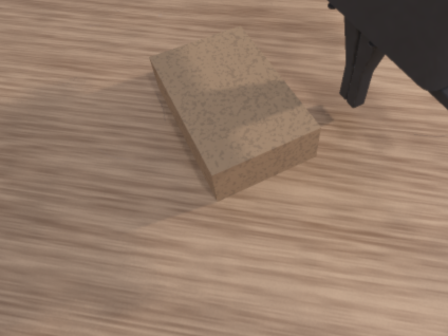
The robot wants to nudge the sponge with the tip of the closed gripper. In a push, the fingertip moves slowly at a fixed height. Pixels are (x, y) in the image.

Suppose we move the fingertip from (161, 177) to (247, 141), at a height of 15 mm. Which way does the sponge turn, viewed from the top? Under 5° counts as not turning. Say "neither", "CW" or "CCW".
CCW
